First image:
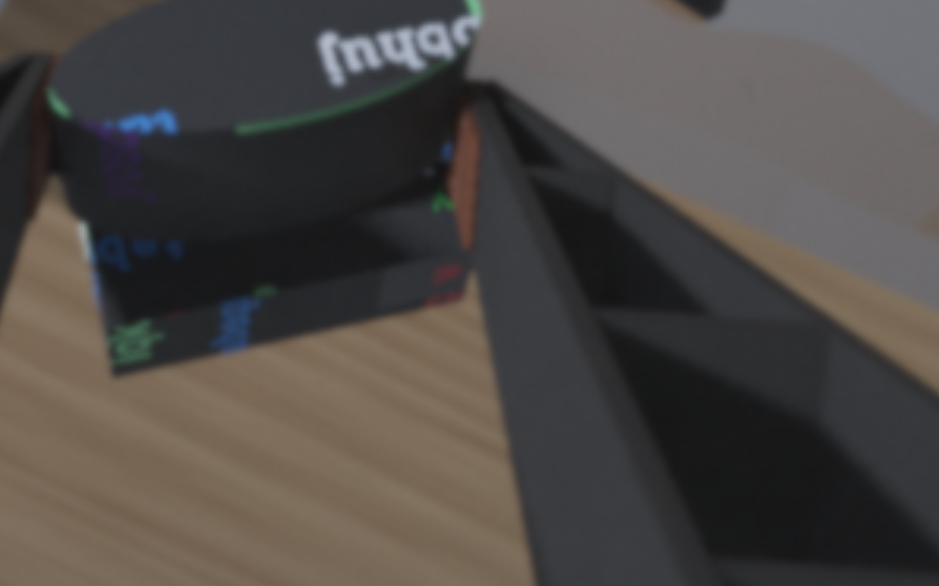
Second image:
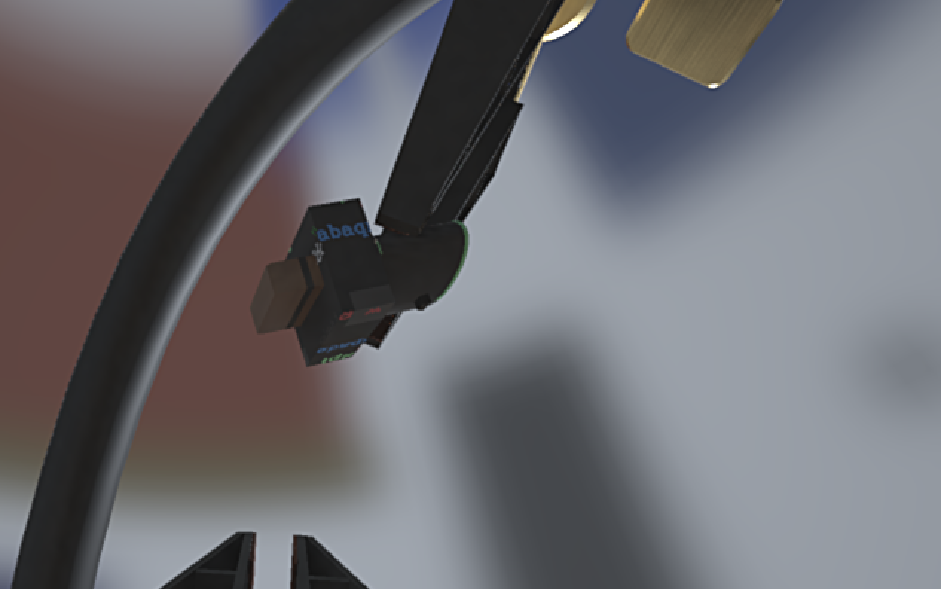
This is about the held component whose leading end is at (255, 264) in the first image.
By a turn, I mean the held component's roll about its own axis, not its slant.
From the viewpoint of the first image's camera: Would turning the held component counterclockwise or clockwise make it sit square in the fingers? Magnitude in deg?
clockwise, 17 deg
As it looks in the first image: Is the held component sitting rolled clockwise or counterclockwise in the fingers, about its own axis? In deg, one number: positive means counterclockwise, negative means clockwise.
17
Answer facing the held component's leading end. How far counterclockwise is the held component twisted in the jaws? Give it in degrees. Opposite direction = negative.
-17
